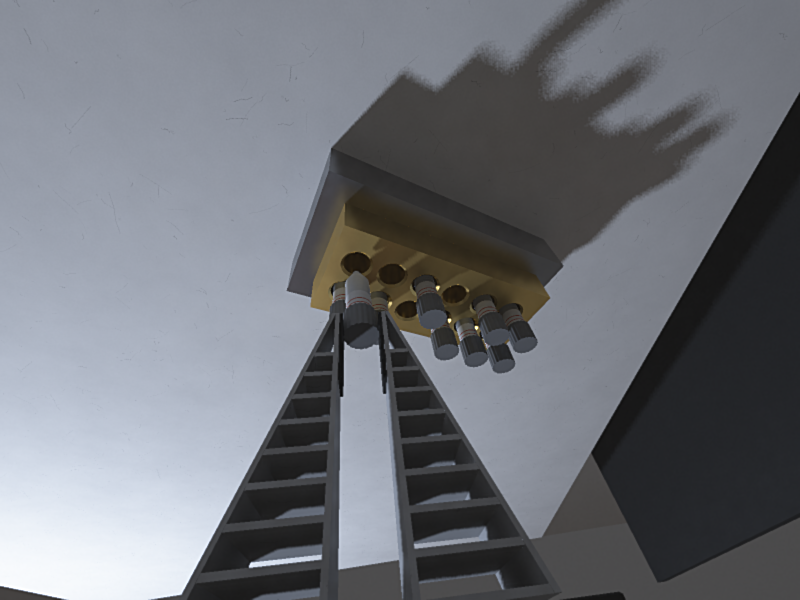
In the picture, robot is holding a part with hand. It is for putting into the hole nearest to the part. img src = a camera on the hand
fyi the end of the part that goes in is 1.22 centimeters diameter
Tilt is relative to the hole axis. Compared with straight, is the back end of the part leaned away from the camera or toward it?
Toward the camera

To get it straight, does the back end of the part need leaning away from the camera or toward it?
Away from the camera

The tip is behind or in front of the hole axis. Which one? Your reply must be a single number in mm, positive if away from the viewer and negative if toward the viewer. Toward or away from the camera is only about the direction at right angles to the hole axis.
-0.7

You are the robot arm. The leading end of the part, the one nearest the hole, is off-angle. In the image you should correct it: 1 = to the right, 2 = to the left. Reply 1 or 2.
1

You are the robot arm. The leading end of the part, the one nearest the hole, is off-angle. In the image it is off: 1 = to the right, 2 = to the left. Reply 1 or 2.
2

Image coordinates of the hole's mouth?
[357, 265]

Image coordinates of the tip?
[356, 273]

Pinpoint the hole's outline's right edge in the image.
[370, 264]

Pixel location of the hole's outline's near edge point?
[356, 253]

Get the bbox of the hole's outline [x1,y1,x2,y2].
[343, 253, 370, 275]

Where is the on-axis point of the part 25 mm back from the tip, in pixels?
[358, 300]

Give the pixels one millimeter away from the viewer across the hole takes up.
1.5

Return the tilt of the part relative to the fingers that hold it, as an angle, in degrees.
6

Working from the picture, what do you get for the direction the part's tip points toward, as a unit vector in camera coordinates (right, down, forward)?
[-0.15, -0.59, 0.80]

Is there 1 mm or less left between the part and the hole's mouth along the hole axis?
No

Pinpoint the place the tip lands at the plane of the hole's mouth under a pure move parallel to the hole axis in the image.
[355, 264]
